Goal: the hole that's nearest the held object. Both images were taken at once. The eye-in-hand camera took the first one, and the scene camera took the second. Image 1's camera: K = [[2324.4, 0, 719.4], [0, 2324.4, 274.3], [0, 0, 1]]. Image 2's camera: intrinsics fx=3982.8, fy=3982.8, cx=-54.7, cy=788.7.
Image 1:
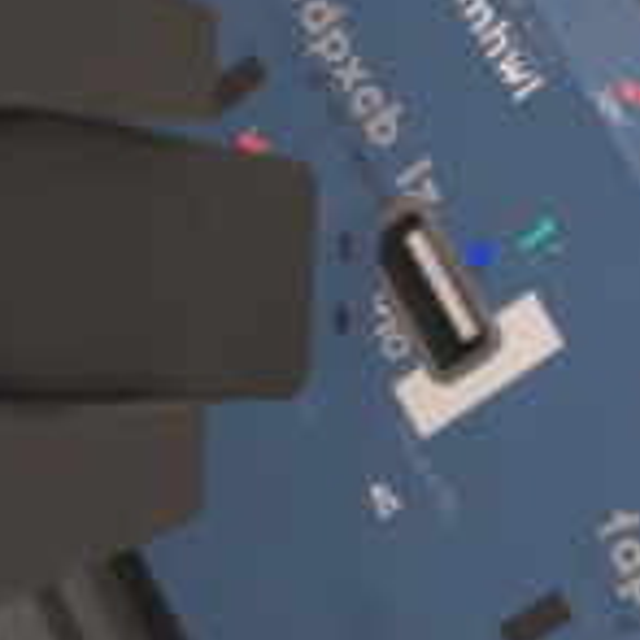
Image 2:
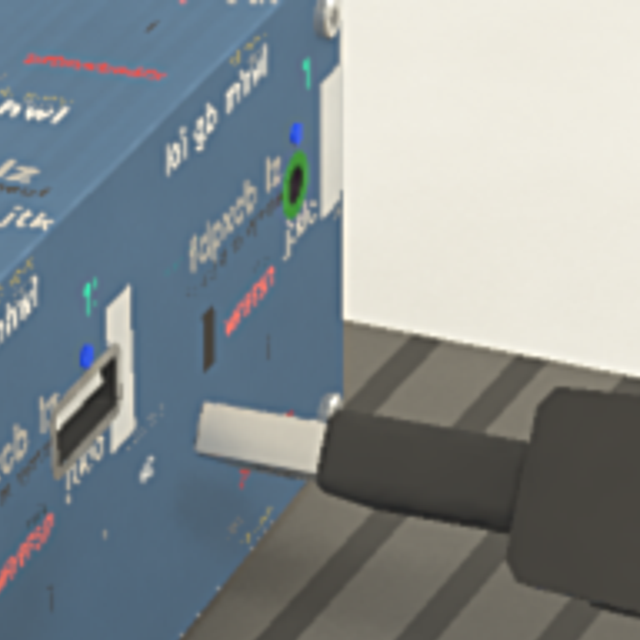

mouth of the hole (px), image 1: [428, 290]
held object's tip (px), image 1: [352, 286]
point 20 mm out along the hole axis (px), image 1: [307, 288]
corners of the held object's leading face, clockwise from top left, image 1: [328, 205], [383, 206], [375, 368], [321, 366]
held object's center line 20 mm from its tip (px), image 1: [210, 273]
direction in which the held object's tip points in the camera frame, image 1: [0.32, 0.05, 0.95]
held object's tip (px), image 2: [223, 435]
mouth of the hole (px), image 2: [86, 410]
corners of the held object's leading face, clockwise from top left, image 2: [202, 400], [253, 419], [243, 469], [191, 453]
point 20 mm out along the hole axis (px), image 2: [301, 448]
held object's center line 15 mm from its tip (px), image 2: [385, 465]
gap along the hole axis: 13 mm
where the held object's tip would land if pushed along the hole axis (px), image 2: [85, 411]
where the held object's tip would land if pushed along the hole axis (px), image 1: [427, 287]
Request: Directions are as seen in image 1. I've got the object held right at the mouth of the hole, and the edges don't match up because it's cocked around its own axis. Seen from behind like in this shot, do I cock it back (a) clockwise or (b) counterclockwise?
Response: b
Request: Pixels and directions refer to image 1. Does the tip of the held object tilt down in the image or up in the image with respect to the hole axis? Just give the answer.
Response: down
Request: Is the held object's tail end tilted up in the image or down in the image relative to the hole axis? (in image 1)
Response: up
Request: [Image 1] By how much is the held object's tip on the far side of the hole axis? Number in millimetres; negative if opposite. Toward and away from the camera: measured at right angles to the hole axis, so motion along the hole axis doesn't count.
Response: 0
